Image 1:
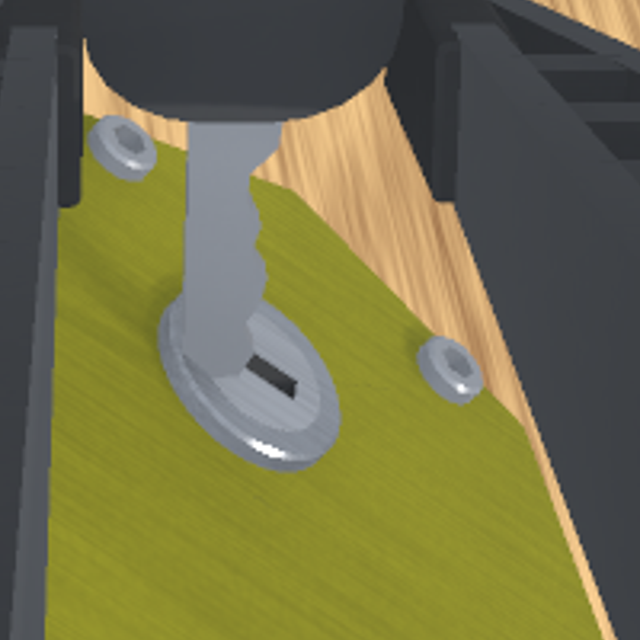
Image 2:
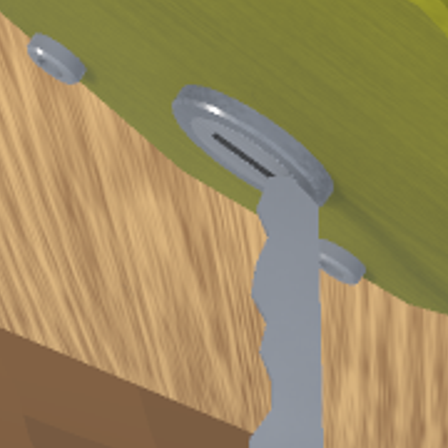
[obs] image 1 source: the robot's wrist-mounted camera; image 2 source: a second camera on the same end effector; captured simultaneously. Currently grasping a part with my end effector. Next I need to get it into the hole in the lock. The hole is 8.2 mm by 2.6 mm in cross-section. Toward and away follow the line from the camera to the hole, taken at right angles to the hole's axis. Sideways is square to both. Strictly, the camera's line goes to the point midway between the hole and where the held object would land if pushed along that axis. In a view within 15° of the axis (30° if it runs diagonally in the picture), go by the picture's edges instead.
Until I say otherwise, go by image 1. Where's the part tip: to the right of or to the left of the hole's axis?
left

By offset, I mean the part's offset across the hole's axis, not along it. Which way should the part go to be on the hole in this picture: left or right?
right
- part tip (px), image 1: (224, 368)

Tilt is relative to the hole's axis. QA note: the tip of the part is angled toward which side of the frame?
Right

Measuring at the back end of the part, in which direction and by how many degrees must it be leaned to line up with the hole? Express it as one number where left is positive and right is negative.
-27°
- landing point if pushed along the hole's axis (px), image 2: (284, 173)
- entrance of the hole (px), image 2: (245, 157)
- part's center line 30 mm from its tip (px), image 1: (236, 103)
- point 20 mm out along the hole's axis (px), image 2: (138, 317)

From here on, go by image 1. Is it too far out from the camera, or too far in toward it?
Too far in toward the camera, 5.0 mm.

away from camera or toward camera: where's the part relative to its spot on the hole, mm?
toward camera, 5.0 mm
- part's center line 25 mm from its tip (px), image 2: (283, 425)
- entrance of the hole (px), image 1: (258, 366)
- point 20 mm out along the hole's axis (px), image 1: (398, 226)
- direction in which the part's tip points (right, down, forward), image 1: [0.00, 0.83, 0.56]

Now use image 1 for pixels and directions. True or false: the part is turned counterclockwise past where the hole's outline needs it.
True

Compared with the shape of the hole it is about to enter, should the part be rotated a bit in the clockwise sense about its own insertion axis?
Yes
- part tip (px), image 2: (279, 179)

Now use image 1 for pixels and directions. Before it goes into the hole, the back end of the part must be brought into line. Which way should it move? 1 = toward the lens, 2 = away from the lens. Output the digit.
2
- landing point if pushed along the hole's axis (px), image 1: (219, 373)
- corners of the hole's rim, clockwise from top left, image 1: (222, 331), (296, 381), (294, 400), (219, 350)

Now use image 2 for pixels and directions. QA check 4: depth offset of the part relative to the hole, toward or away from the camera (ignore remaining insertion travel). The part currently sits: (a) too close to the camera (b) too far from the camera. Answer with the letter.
a

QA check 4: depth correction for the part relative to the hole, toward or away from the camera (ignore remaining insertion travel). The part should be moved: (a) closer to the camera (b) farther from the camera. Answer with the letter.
b

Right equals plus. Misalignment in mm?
4.1 mm

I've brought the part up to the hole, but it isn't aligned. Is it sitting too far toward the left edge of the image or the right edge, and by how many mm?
The right edge, 4.1 mm
